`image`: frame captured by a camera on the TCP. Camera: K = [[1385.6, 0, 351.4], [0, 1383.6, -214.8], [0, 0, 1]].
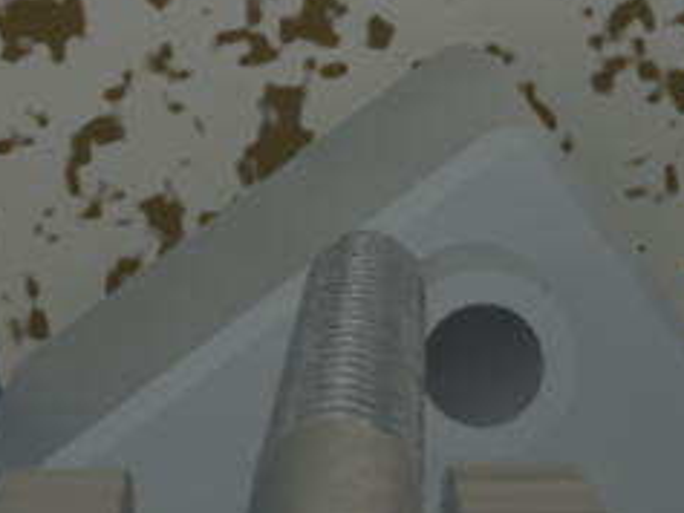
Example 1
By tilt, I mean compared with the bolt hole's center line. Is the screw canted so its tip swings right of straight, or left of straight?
Right
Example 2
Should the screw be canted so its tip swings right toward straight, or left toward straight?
Left
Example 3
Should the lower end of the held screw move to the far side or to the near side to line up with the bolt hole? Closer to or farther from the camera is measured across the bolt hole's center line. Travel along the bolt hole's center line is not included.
Far side
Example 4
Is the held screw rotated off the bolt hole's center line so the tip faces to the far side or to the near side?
Far side
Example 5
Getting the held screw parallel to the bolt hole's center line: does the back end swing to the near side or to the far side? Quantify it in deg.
Far side, 2 degrees
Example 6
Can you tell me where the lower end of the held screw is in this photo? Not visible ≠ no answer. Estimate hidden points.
(366, 288)
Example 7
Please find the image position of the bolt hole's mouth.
(482, 365)
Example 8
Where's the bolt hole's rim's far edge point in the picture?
(497, 425)
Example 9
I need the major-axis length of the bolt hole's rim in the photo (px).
125 px
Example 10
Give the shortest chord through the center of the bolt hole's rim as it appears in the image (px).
122 px
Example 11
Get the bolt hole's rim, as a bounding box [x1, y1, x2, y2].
[420, 303, 544, 427]
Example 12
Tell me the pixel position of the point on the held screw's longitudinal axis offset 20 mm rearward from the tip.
(351, 392)
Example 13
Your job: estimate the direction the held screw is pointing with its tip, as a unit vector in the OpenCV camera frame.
[0.06, 0.01, 1.00]
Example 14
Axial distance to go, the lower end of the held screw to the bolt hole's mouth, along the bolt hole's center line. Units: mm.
8.1 mm
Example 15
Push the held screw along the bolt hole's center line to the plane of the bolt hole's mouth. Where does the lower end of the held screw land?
(361, 254)
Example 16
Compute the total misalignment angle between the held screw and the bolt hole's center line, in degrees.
6 degrees
